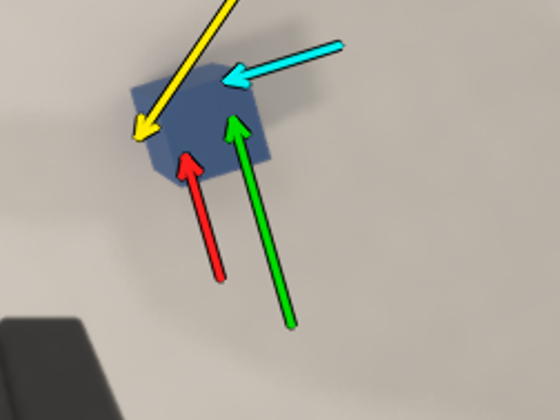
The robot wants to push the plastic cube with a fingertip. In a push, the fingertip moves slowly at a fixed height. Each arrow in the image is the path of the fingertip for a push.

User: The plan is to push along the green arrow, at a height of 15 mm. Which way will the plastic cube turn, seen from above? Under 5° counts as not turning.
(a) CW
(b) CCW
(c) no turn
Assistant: b
